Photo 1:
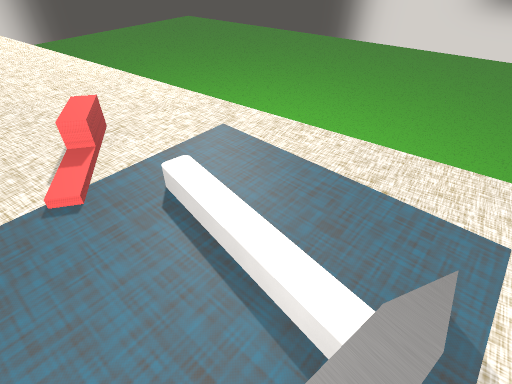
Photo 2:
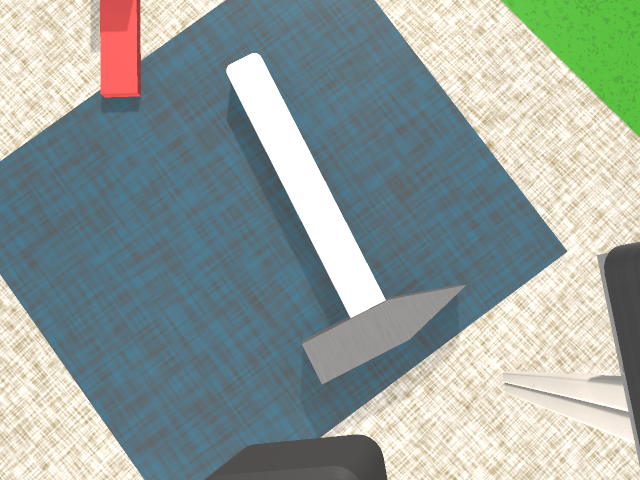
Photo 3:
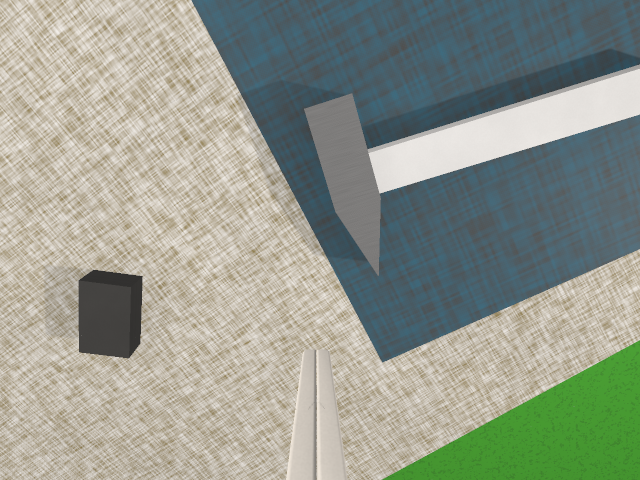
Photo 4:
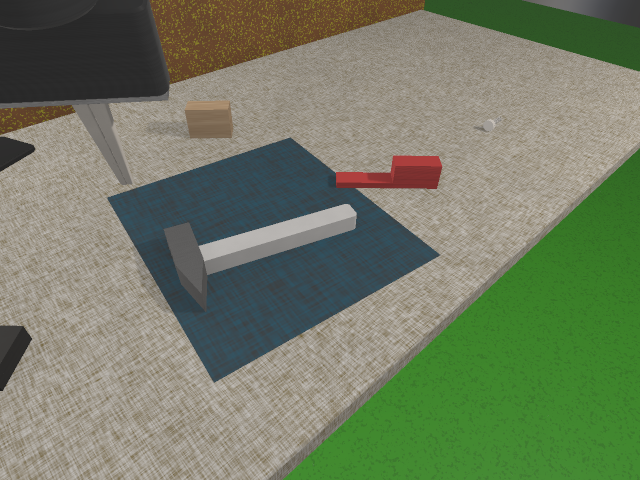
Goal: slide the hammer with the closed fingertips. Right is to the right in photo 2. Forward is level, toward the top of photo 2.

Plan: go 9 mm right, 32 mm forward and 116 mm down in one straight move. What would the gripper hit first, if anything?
Nothing
